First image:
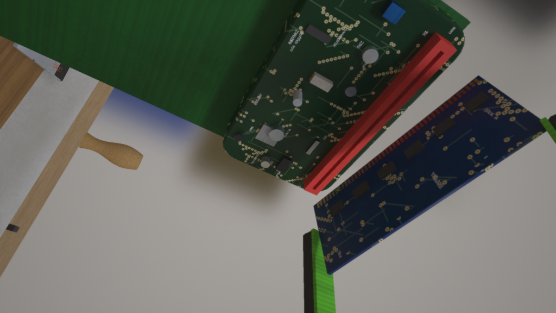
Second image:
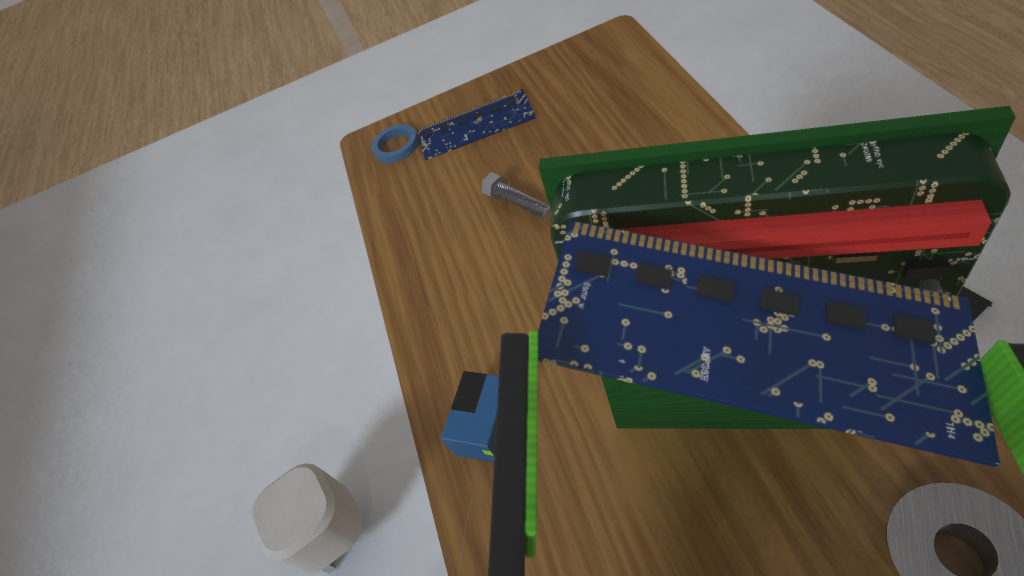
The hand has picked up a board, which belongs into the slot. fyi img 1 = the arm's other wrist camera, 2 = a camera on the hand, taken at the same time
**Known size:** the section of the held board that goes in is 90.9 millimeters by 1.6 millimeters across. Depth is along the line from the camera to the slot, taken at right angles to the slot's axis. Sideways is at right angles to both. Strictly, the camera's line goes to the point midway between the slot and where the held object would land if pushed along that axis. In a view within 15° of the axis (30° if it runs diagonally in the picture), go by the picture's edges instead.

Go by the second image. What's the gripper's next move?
Swing the board's rear end 8° to the right and 4° away from the viewer, pivoting on its leading end. Roll it 14° anticlockwise, as seen from its rear end. Shift the board 0.001 m to the right and 0.008 m away from the viewer. Then guide it straight in.
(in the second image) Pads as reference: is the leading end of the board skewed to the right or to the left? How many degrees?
13° right
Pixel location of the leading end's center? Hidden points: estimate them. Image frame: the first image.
[387, 148]
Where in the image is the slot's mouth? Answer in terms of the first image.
[366, 132]
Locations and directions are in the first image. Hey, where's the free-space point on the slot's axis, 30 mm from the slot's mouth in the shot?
[377, 177]
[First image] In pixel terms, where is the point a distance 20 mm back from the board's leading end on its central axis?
[403, 176]
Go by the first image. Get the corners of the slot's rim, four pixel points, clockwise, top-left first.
[436, 54], [440, 57], [316, 187], [313, 186]
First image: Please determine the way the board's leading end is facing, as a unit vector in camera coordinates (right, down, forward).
[-0.07, -0.57, 0.82]
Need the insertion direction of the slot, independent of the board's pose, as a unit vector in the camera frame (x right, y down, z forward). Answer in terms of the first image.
[0.06, -0.65, 0.76]
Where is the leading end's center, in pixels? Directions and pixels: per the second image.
[758, 258]
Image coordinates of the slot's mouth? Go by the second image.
[762, 249]
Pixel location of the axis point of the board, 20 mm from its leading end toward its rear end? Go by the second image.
[755, 328]
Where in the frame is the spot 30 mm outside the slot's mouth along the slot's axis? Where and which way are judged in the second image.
[778, 353]
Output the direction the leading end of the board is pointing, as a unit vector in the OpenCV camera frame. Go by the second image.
[0.26, -0.78, 0.57]
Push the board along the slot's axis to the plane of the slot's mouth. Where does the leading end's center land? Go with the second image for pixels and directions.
[754, 229]
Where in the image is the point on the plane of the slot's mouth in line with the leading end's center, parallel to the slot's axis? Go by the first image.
[383, 136]
